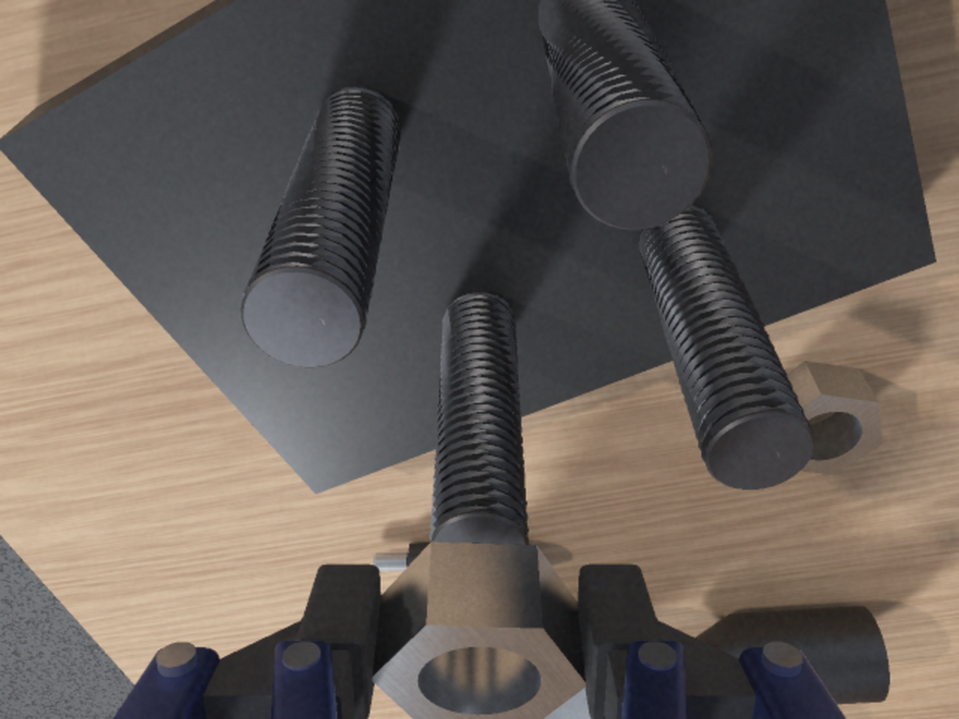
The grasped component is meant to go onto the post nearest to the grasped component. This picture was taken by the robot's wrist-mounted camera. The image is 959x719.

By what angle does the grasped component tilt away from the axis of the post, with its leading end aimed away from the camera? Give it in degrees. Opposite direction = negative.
0
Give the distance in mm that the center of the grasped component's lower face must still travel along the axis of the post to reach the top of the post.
9 mm
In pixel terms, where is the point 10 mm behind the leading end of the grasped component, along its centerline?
(479, 658)
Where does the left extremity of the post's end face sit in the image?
(433, 547)
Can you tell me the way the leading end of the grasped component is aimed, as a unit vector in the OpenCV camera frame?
[0.00, -0.61, 0.79]
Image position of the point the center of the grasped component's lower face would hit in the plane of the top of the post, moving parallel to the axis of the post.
(479, 548)
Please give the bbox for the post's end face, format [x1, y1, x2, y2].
[433, 517, 525, 576]
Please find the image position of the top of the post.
(479, 547)
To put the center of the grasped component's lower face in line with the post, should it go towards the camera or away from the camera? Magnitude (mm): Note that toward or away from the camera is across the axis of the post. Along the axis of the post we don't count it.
0 mm
